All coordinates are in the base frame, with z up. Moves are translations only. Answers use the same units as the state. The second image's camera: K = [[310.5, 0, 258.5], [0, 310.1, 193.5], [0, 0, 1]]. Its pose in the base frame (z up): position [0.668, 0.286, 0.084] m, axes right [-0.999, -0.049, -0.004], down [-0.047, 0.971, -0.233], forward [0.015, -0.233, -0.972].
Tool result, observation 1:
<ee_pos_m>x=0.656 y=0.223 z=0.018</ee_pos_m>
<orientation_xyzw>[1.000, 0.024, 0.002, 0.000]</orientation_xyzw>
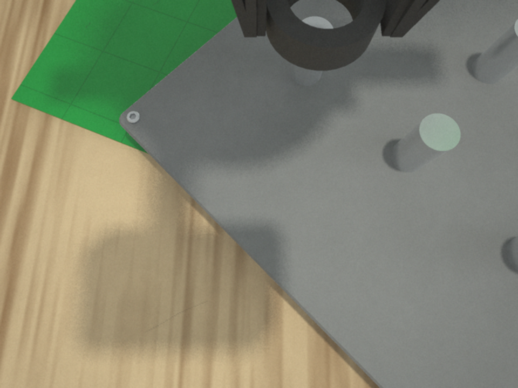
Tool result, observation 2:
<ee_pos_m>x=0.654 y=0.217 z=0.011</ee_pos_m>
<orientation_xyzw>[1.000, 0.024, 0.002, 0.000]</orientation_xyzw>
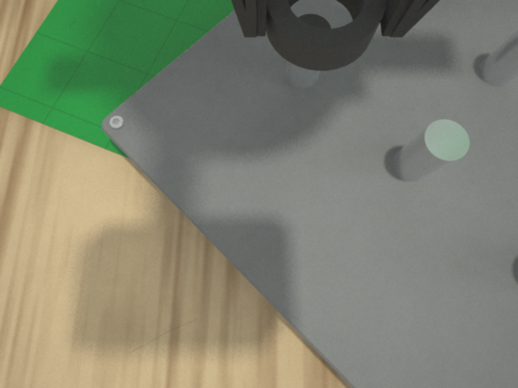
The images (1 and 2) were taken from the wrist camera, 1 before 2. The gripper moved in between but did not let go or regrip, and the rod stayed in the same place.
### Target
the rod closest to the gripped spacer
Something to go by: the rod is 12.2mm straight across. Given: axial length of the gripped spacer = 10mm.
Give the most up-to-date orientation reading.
[1.000, 0.024, 0.002, 0.000]

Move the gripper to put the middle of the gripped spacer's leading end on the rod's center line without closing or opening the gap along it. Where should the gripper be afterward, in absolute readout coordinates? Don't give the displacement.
x=0.656 y=0.217 z=0.011
